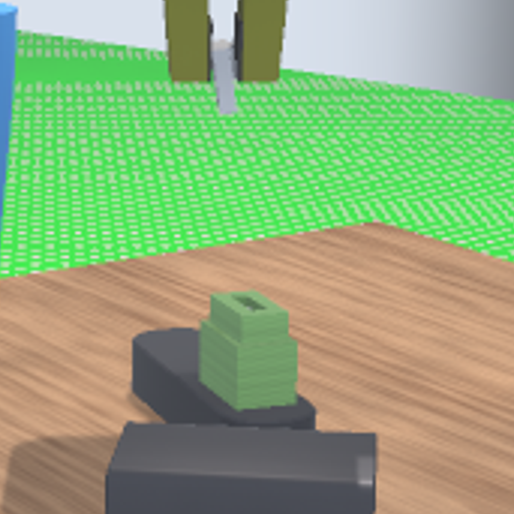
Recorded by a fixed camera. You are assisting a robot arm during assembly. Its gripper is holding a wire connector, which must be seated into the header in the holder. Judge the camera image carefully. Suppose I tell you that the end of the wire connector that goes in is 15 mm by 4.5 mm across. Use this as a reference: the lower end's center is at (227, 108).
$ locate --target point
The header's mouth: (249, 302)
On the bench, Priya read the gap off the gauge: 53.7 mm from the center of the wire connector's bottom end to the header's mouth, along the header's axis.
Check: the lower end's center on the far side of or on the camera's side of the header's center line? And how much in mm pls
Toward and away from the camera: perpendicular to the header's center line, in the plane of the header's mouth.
Unclear from this view: probably between 5.0 mm to the camera's side and 8.0 mm to the far side. A closer look or another angle would help.
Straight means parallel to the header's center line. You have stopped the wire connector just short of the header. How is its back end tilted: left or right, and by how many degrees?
Left, 8.3°
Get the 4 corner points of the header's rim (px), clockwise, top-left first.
(230, 296), (246, 295), (267, 309), (251, 310)
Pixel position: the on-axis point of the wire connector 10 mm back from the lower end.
(222, 72)
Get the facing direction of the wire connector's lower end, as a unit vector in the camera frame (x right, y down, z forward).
[0.14, 0.95, 0.27]
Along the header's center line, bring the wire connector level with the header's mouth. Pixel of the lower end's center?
(223, 298)
